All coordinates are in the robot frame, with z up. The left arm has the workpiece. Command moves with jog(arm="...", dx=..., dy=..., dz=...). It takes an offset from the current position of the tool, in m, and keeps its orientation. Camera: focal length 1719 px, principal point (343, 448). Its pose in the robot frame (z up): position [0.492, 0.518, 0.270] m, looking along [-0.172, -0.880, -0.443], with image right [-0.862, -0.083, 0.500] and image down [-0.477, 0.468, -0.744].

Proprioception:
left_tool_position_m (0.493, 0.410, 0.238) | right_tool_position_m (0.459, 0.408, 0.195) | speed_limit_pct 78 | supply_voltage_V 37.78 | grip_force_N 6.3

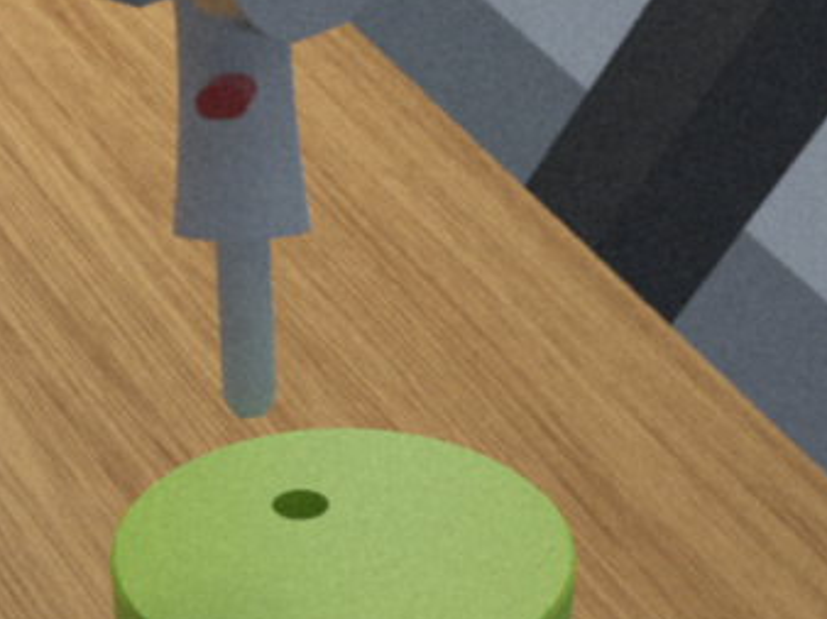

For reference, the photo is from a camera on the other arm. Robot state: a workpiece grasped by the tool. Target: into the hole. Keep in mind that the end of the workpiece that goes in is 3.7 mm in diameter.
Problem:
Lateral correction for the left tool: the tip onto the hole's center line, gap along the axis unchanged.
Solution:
jog(arm="left", dx=-0.002, dy=-0.004, dz=0.002)

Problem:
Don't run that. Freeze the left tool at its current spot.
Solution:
jog(arm="left", dx=0.000, dy=0.000, dz=0.000)

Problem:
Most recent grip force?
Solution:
6.3 N
